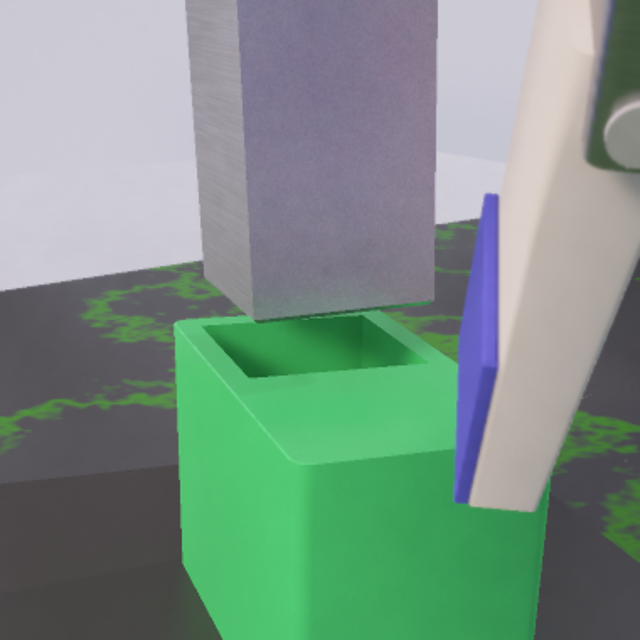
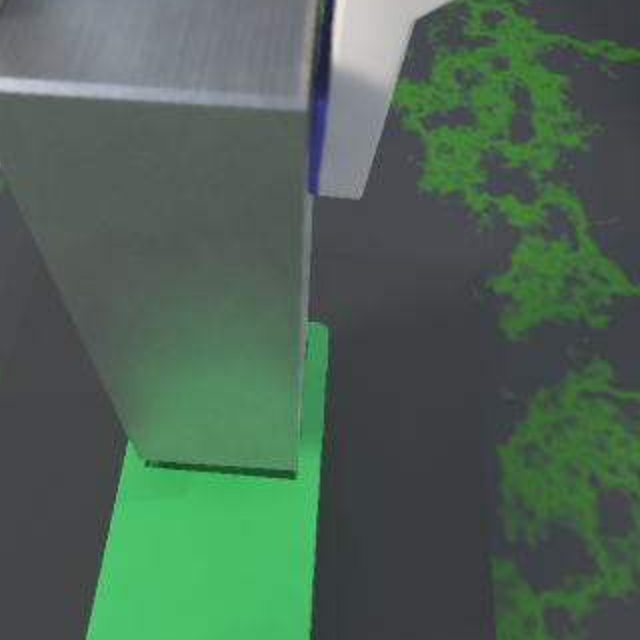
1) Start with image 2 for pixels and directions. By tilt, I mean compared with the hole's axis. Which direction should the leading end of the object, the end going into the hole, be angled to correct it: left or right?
left
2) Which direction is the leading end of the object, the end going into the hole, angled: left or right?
right
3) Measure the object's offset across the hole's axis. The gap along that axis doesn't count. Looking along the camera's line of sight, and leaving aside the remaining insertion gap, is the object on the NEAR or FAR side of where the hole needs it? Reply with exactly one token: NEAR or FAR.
NEAR
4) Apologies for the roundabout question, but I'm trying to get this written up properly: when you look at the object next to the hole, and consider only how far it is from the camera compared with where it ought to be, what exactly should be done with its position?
Move it farther from the camera
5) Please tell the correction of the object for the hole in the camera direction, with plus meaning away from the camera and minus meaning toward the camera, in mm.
+2 mm
